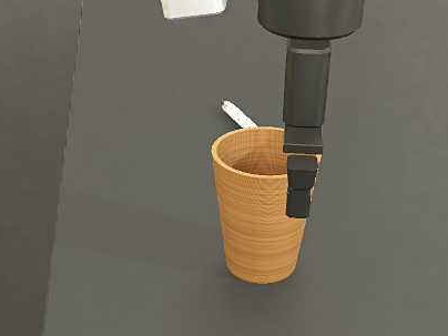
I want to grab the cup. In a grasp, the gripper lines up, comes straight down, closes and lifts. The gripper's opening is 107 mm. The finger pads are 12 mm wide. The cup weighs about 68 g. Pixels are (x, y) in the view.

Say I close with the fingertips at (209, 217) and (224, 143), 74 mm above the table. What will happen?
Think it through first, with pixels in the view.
Way in: clear.
The fingers overlap it by 23 mm from their tips.
They meet a corner or a slope.
That's too steep for friction to hold.
Answer: It slips out as the fingers close.
